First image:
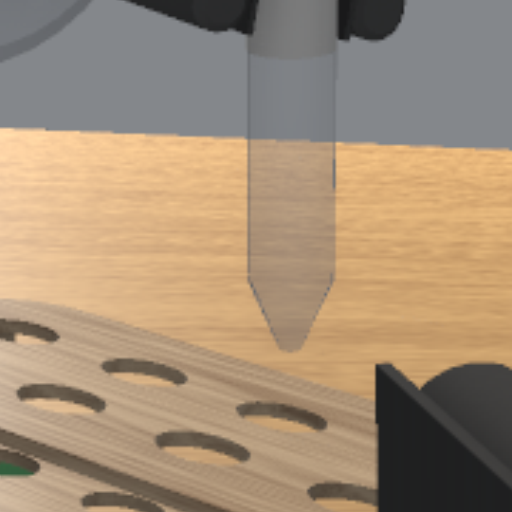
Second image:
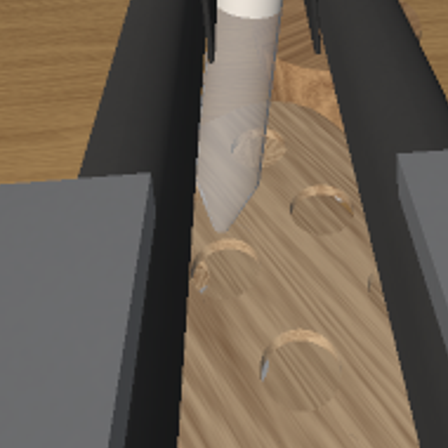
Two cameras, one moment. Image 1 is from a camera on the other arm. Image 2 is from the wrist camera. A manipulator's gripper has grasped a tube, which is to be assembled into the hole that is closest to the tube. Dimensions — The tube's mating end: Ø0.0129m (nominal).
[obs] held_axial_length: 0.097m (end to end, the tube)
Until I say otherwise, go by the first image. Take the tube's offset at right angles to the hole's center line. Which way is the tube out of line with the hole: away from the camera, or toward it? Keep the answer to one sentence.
It is out of line away from the camera.
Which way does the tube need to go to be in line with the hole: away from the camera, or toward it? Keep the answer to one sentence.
It needs to go toward the camera.
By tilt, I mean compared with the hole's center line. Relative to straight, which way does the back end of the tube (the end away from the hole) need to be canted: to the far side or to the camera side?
Far side
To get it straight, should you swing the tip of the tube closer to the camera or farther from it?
closer
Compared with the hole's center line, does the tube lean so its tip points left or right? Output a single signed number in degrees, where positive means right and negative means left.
8
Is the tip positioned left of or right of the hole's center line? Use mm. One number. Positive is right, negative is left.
-0.6
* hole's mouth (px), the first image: (281, 416)
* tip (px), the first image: (289, 348)
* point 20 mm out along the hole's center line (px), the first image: (302, 294)
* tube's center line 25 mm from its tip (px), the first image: (290, 195)
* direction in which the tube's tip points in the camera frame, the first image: [0.08, 0.95, 0.30]
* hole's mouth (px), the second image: (225, 267)
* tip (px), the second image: (220, 226)
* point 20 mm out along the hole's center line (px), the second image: (216, 182)
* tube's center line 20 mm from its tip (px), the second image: (231, 136)
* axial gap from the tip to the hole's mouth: 11.0 mm
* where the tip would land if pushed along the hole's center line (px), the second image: (225, 272)
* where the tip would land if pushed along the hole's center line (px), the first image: (278, 414)
